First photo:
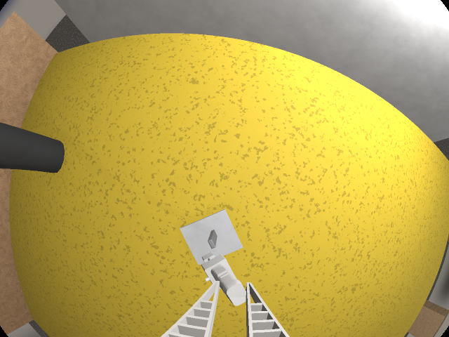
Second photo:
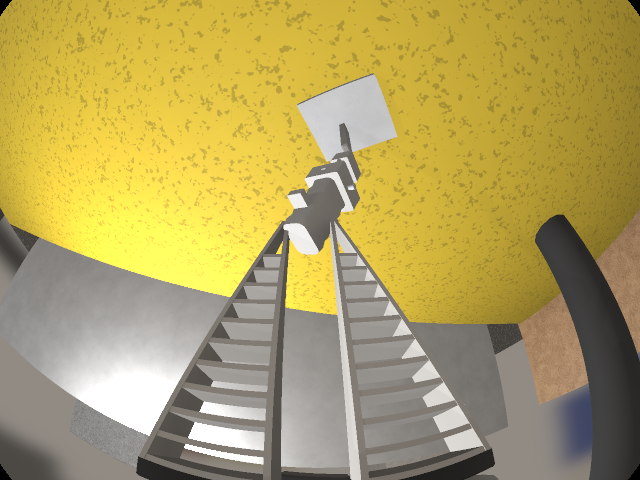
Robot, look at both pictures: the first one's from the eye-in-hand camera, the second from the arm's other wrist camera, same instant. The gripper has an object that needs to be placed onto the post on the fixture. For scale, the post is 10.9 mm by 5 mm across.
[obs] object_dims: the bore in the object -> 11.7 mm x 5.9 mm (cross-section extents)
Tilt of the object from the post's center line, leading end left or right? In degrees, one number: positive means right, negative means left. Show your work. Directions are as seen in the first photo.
Leading end at (210, 261)
50 mm back along its center line: (229, 285)
If it were straight, that would be at (204, 288)
The difference has a component of 24.0 px right
At about 1.44 px/mm, that's 24.0 / 1.44 = 16.7 mm
Its tail end leans asin(16.7 / 50) = 20° that way, so its leading end points left
So: -20
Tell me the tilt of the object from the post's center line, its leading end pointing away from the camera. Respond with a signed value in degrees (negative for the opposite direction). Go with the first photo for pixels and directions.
7
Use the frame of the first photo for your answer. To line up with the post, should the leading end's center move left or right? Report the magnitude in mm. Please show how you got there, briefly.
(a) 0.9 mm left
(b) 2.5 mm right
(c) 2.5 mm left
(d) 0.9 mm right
Leading end at (210, 261), post at (211, 244)
Gap along the axis ≈ 32.0 mm
Pushed straight on, it lands at (212, 249)
Its miss has a component of 2.2 px right
Scale that way ≈ 0.89 px/mm
Offset = 2.2 / 0.89 = 2.5 mm
So: c
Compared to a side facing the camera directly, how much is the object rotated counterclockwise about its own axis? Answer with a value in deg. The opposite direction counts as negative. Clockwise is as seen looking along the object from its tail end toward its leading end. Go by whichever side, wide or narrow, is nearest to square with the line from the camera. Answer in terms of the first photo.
-7
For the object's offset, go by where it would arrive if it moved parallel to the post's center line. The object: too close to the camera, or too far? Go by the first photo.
Too far
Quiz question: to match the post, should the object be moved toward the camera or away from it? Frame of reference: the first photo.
Toward it
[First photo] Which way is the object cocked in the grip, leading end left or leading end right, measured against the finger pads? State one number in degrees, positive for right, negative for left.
-24
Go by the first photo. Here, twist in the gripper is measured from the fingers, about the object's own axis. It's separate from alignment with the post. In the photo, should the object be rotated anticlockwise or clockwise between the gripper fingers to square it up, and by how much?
It should be rotated 28° clockwise between the fingers.
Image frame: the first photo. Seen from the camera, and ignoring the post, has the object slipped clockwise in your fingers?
No
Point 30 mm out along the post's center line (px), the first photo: (209, 254)
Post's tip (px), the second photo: (347, 151)
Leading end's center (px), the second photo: (348, 164)
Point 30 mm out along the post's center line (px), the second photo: (349, 171)
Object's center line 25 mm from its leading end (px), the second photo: (334, 186)
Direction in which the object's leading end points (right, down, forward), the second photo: [0.38, -0.70, 0.61]
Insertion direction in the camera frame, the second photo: [0.04, -0.72, 0.69]
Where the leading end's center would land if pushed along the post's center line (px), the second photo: (345, 142)
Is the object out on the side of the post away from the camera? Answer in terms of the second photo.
No
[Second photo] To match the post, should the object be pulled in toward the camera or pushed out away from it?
Pushed out
